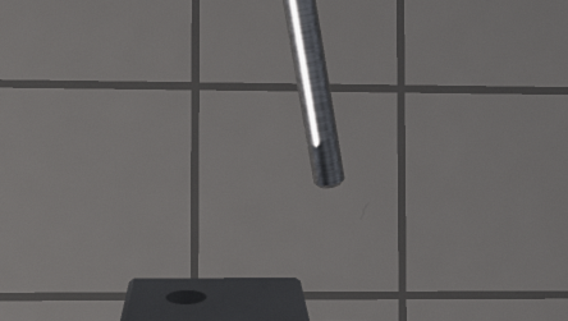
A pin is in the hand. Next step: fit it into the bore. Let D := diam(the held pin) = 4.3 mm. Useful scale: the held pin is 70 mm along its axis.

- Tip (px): (329, 184)
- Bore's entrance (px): (186, 297)
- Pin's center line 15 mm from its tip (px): (312, 80)
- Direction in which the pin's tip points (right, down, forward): [0.18, 0.94, 0.29]
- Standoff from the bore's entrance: 7.0 mm
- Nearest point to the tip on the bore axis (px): (185, 239)
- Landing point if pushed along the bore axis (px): (328, 233)
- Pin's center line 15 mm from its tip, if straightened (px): (332, 77)
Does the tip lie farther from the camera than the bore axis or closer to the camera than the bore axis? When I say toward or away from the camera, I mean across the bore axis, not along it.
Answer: Farther
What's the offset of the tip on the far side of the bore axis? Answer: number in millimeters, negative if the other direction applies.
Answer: 26.4
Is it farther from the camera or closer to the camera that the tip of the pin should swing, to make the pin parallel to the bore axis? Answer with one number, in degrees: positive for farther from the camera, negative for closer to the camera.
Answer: -4
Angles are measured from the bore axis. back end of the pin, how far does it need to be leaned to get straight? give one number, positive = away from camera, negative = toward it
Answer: +4°
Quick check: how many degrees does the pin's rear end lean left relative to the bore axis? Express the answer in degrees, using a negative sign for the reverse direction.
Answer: 10
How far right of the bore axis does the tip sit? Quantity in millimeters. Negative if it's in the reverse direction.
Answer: 18.1
